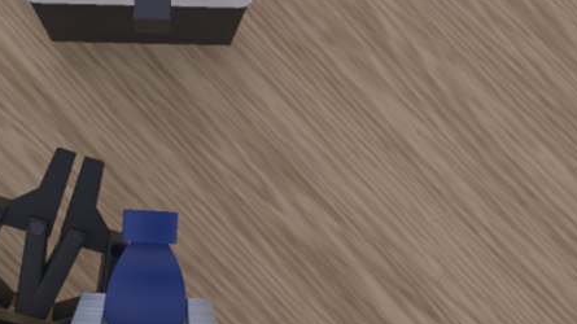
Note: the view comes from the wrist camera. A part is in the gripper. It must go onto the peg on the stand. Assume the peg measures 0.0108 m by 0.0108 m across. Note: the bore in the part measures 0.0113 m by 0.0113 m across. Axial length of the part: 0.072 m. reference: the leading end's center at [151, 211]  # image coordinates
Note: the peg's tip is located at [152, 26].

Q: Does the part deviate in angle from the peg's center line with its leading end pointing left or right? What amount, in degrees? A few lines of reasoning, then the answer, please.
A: Leading end at [151, 211]
30 mm back along its center line: [146, 308]
If it were straight, that would be at [149, 308]
The difference has a component of 3.5 px left
At about 3.23 px/mm, that's 3.5 / 3.23 = 1.1 mm
Its rear end leans asin(1.1 / 30) = 2° that way, so its leading end points right
Final answer: right, 2°
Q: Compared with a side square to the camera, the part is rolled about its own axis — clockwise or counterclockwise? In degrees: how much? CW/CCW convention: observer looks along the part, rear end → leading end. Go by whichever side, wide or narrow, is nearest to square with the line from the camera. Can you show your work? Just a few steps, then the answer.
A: Across its leading end, its midline runs from [125, 210] to [177, 212]
Square to the camera, that would run from [125, 209] to [177, 212]
So it's rolled about 2° counterclockwise
Final answer: counterclockwise, 2°
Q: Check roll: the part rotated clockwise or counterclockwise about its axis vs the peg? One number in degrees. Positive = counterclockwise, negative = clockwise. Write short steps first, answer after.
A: Across its leading end, its midline runs from [125, 210] to [177, 212]
Matched to the peg, that would run from [125, 209] to [177, 212]
So it's rolled about 2° counterclockwise
Final answer: 2
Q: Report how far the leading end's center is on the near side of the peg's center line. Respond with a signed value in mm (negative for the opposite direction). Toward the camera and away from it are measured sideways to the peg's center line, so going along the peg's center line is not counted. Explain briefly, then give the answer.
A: Leading end at [151, 211], peg at [152, 26]
Gap along the axis ≈ 55.1 mm
Pushed straight on, it lands at [155, 38]
Its miss has a component of 11.9 px to the far side
Scale that way ≈ 1.23 px/mm
Offset = 11.9 / 1.23 = 9.7 mm
Final answer: -9.7
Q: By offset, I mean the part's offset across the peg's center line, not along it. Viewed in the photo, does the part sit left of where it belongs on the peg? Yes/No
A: No
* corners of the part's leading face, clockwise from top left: [123, 209], [178, 212], [177, 213], [127, 210]
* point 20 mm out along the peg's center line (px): [151, 92]
